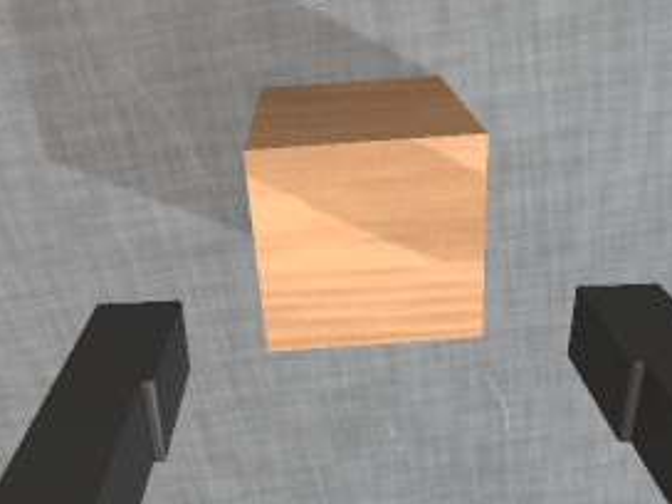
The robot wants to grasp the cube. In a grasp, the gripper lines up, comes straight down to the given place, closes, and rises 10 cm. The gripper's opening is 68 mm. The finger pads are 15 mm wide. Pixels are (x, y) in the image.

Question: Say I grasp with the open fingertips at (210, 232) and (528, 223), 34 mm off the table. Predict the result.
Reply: It's held firmly, and lifts cleanly.
